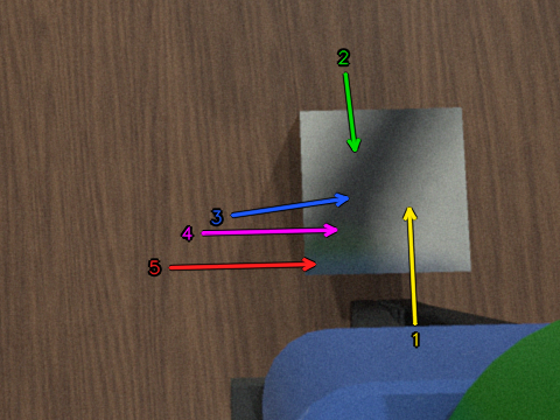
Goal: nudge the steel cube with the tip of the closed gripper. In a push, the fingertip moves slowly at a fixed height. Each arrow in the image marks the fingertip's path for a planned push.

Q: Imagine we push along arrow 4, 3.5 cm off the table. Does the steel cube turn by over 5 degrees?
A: Yes.
